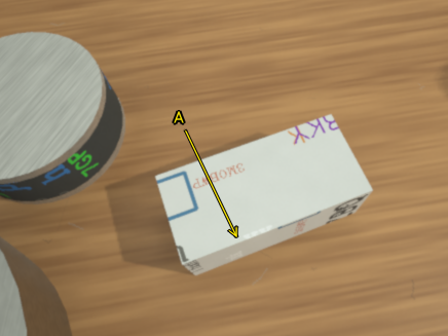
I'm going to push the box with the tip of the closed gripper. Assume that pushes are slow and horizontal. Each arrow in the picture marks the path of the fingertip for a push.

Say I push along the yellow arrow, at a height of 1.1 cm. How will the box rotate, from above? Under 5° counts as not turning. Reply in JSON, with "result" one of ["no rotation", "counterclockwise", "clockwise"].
{"result": "counterclockwise"}
